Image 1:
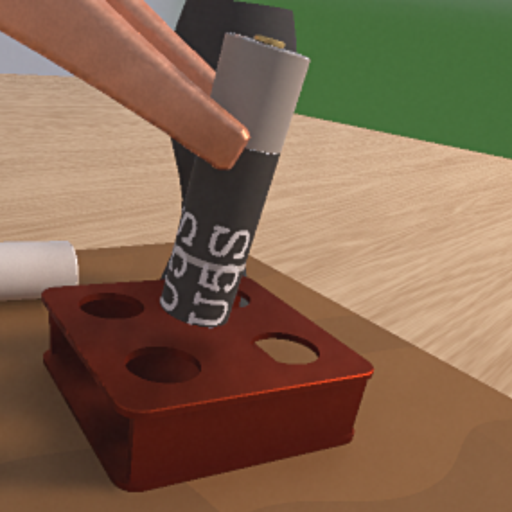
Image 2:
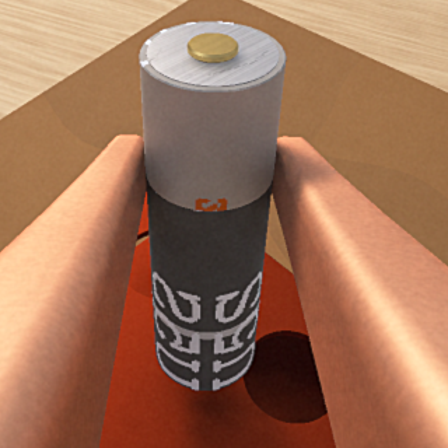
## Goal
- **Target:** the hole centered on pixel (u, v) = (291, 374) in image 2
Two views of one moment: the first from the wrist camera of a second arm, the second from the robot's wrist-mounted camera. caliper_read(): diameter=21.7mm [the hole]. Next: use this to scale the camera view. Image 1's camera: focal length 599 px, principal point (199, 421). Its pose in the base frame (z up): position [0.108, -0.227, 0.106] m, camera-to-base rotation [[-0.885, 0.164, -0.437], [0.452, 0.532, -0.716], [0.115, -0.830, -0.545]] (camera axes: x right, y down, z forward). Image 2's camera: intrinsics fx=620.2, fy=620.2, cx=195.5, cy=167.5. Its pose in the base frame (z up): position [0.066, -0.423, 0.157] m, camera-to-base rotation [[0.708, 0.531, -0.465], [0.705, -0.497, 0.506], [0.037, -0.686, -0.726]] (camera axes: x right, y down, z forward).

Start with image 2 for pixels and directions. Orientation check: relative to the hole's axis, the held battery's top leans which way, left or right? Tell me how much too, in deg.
left, 4 degrees

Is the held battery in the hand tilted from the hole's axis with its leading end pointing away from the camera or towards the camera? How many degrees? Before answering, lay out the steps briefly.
If it were straight, the held battery would be seen about 27° from end-on
It's seen about 35° from end-on
Its top leans 35 - 27 = 8° away from the camera, so its leading end points towards the camera
So: towards, 8 degrees

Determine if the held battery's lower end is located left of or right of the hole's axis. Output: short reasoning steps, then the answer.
Leading end at (204, 347), hole at (291, 374)
Gap along the axis ≈ 9.1 mm
Pushed straight in, it lands at (202, 366)
Its miss has a component of 88.3 px left
Scale that way ≈ 4.53 px/mm
Offset = 88.3 / 4.53 = 19.5 mm
So: left
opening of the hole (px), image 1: (163, 363)
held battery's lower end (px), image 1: (194, 311)
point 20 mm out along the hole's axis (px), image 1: (169, 296)
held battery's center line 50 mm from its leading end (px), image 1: (243, 134)
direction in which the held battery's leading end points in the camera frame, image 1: [-0.26, 0.80, 0.54]
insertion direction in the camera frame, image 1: [-0.11, 0.83, 0.55]
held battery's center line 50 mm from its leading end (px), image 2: (209, 162)
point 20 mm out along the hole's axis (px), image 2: (306, 330)
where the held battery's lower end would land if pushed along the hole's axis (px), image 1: (190, 338)

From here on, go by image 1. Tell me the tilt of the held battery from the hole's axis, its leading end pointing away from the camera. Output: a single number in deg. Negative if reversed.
1
